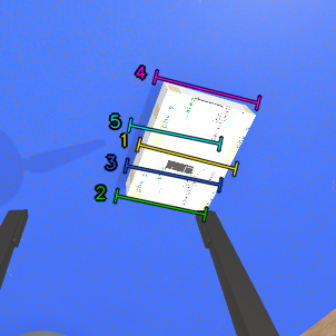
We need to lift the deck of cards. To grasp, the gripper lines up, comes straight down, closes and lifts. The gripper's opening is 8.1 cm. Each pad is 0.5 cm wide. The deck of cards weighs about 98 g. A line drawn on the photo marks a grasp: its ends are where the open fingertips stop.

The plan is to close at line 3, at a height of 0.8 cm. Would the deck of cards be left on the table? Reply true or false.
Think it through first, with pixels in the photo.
Open fingertips: [126, 165] and [220, 184]
Way in: clear.
The fingers overlap it by 1.1 cm from their tips.
Width at the pads: 6.7 cm
Once gripped, the pads press on it head-on.
Weight: about 98 g
Center of mass: [185, 152], 2.4 cm horizontally from the middle of where it's gripped
The pads can hold that.
Answer: false
